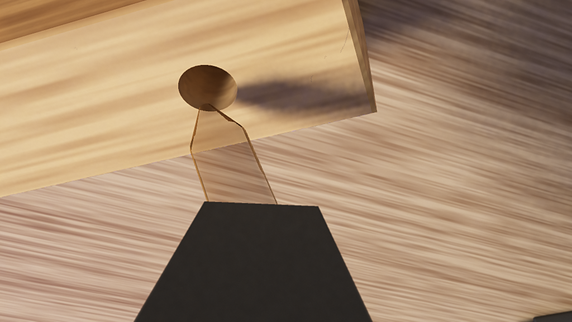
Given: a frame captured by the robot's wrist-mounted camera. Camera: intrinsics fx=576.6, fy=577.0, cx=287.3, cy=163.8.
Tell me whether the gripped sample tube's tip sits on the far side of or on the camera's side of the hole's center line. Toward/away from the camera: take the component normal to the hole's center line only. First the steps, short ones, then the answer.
Tip at (205, 108), hole at (207, 89)
Gap along the axis ≈ 4.1 mm
Pushed straight in, it lands at (208, 92)
Its miss has a component of 3.6 px away from the camera
Scale that way ≈ 4.72 px/mm
Offset = 3.6 / 4.72 = 0.8 mm
So: Far side
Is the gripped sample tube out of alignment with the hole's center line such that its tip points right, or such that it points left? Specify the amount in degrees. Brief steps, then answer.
Tip at (205, 108)
10 mm back along its center line: (222, 152)
If it were straight, that would be at (198, 153)
The difference has a component of 23.2 px right
At about 6.78 px/mm, that's 23.2 / 6.78 = 3.4 mm
Its back end leans asin(3.4 / 10) = 20° that way, so its tip points left
So: Left, 20°
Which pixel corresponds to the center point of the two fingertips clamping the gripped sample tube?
(258, 274)
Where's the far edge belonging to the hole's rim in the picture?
(204, 110)
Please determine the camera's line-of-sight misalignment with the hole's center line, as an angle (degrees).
39°
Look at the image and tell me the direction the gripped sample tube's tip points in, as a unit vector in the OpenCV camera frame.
[-0.34, -0.71, 0.62]
